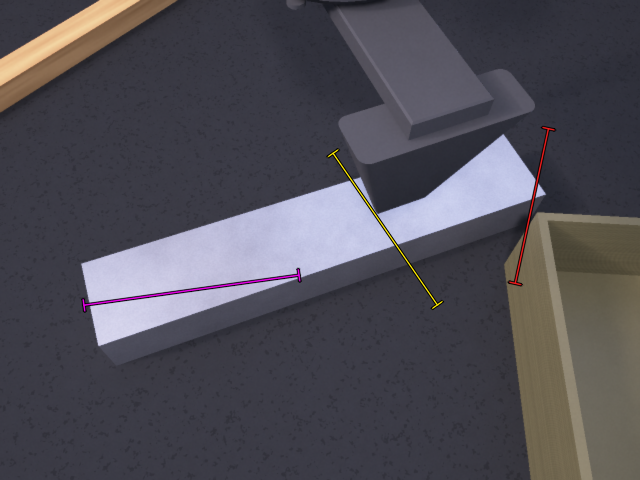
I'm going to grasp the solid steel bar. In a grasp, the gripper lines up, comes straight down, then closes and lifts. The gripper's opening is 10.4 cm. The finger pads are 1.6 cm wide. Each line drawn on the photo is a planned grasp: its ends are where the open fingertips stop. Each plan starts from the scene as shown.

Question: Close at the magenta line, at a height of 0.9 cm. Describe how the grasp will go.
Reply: A finger hits the solid steel bar on the way in.

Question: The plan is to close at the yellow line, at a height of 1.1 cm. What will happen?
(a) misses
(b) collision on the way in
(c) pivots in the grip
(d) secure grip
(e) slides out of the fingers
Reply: c
